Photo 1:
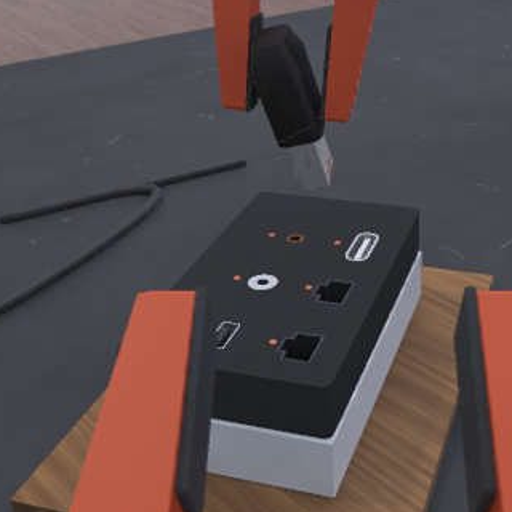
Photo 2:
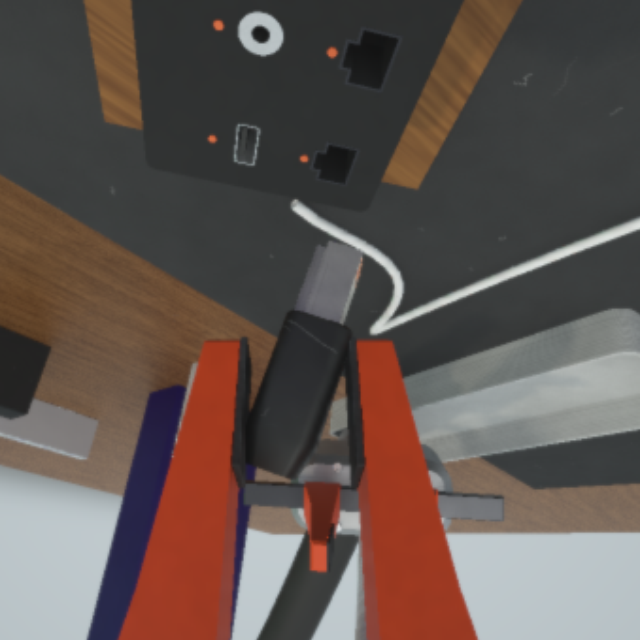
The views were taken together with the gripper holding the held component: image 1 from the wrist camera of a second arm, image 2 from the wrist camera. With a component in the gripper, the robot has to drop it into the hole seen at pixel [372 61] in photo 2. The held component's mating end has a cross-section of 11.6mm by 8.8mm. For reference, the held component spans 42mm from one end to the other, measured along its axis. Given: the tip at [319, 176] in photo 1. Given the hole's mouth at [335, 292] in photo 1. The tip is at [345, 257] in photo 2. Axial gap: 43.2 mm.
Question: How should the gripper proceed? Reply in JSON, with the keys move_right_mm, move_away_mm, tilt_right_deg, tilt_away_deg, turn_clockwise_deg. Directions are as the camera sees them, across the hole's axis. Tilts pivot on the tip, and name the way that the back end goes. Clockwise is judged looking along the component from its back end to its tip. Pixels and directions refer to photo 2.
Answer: {"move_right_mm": 2.4, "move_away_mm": -10.9, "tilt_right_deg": 14, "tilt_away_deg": -12, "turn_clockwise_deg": 11}
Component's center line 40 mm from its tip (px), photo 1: [272, 44]
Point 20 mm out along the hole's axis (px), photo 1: [333, 234]
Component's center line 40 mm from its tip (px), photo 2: [275, 459]
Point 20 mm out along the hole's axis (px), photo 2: [367, 127]
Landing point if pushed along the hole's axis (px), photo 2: [358, 104]
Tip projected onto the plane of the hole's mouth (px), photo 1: [324, 310]
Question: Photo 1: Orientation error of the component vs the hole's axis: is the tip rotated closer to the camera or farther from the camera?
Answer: Farther
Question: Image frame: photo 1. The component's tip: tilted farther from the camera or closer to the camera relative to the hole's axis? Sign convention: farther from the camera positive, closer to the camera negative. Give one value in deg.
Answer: 10.9
